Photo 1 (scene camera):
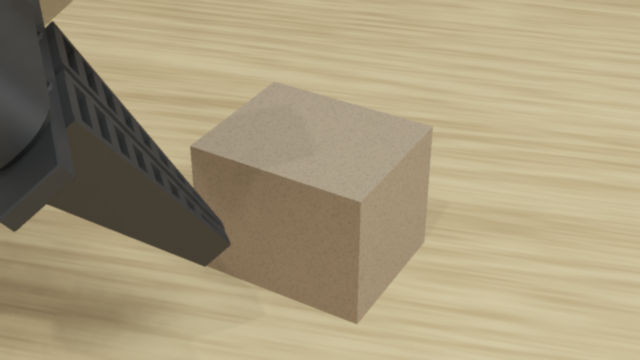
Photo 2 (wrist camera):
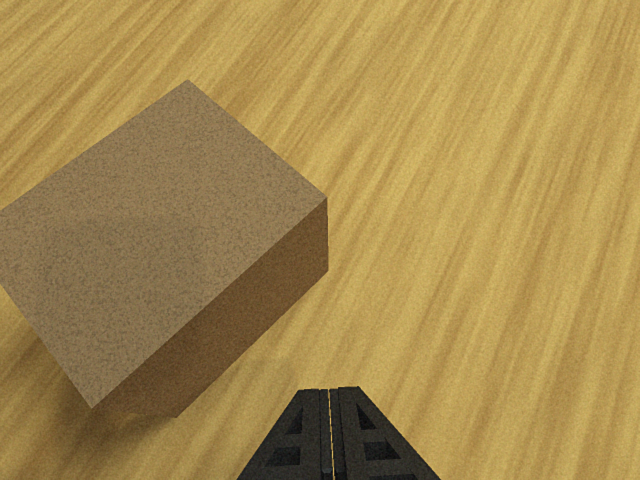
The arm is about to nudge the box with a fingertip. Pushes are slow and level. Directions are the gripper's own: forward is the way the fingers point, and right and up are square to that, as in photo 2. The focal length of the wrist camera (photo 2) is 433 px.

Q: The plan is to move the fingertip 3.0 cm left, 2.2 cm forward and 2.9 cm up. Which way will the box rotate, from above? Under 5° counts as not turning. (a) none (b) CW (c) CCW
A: a

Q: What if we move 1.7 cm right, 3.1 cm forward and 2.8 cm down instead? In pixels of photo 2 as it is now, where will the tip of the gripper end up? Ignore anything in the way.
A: [383, 425]

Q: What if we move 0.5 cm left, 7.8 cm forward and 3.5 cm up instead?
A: [304, 211]
